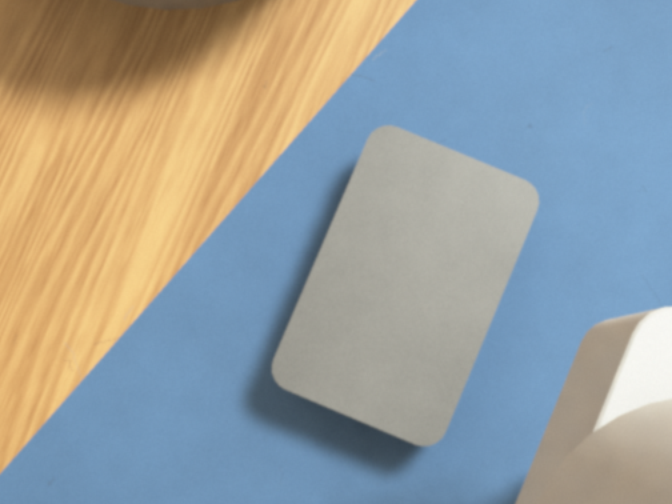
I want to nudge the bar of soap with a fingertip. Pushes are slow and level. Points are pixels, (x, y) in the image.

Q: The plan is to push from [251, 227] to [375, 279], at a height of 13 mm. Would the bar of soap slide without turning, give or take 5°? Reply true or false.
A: true
